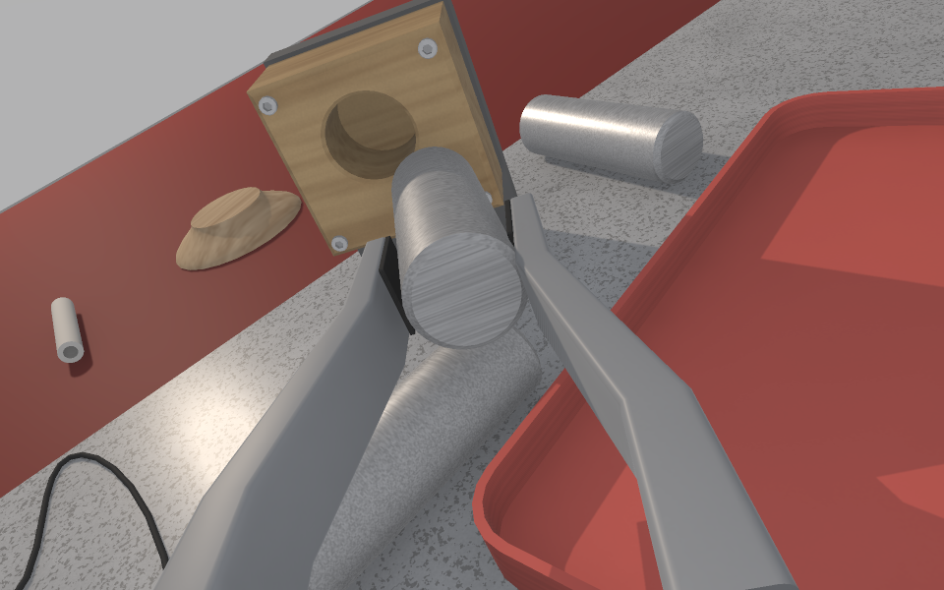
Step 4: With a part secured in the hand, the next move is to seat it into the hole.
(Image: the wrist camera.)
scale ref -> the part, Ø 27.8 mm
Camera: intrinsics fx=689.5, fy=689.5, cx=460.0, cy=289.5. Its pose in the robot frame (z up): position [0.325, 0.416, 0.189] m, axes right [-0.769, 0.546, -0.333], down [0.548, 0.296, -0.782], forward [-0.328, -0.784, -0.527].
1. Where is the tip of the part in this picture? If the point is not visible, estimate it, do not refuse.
(434, 187)
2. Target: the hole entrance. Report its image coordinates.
(370, 139)
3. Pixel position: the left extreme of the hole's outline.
(324, 128)
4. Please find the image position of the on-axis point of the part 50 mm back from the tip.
(449, 240)
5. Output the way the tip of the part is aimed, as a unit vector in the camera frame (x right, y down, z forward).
[-0.12, -0.41, 0.91]
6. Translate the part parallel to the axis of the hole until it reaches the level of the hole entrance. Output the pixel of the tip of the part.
(434, 181)
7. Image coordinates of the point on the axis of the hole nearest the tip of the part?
(368, 144)
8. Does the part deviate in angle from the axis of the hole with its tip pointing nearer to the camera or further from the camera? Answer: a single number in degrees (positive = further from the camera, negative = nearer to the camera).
12
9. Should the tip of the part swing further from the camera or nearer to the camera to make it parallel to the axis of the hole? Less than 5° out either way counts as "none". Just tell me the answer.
nearer
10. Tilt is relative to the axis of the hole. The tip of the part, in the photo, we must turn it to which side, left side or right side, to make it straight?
right
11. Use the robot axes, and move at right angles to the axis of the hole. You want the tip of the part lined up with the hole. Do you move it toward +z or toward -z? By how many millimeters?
+z, 21 mm
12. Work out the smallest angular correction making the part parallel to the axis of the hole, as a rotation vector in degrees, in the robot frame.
[-6, 4, -11]
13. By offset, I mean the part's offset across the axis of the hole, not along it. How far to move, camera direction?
9 mm toward the camera.
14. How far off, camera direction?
9 mm too far from the camera.
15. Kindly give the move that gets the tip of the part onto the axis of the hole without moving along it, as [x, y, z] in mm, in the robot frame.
[11.5, -8.6, 20.7]
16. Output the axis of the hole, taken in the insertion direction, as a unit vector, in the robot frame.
[-0.60, -0.80, 0.00]
